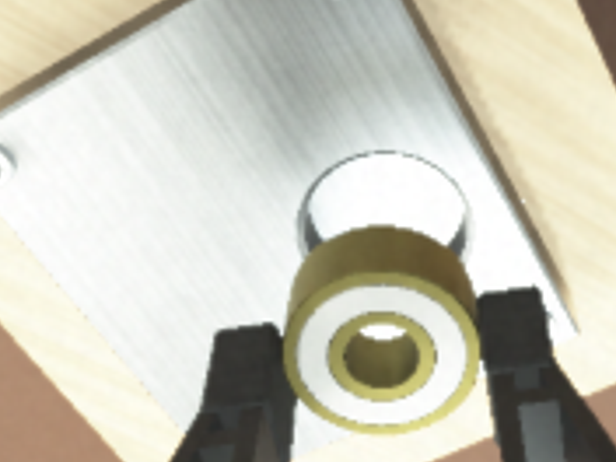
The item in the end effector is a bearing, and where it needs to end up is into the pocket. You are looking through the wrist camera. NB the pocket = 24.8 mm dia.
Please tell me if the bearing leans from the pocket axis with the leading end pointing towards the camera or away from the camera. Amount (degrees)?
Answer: 0°

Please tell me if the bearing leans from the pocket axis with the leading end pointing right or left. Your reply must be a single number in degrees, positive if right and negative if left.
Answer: 0

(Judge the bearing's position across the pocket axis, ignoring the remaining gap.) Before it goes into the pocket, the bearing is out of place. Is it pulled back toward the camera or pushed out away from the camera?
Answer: Pulled back

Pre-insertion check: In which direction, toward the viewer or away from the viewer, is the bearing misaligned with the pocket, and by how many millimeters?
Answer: Toward the viewer, 3 mm

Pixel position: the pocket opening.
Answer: x=385, y=234

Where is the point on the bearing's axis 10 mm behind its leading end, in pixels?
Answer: x=381, y=350

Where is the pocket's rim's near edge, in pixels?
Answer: x=387, y=158

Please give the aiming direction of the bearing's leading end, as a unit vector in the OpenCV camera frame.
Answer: [-0.01, -0.56, 0.83]

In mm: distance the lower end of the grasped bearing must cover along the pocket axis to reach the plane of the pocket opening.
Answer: 26 mm

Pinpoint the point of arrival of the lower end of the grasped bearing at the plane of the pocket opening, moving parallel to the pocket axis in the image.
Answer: x=385, y=217

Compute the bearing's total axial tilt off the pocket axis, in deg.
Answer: 0°
